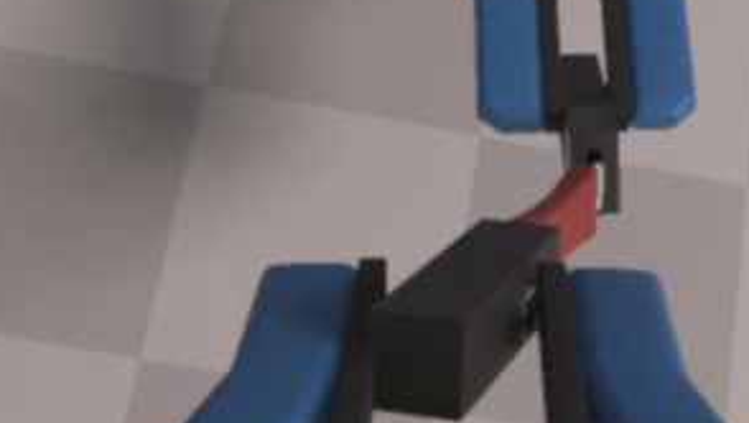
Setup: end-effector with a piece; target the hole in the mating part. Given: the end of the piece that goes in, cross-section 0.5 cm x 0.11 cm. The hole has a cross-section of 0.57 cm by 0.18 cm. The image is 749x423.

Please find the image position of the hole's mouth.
(594, 174)

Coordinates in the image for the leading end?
(597, 186)

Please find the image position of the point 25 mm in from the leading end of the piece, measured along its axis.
(538, 243)

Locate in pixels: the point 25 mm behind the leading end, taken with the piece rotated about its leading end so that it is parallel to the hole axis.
(618, 285)

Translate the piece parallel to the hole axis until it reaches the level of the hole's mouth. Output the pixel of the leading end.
(594, 174)

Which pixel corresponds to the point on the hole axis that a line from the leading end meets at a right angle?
(597, 186)

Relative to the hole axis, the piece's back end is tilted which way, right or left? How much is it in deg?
14.2 degrees left

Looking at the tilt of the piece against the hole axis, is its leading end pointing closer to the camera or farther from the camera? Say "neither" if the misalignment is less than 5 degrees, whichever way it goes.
farther

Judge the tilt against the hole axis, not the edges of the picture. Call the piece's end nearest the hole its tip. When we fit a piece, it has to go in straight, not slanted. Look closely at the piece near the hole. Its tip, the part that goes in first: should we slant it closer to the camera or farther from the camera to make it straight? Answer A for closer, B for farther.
A
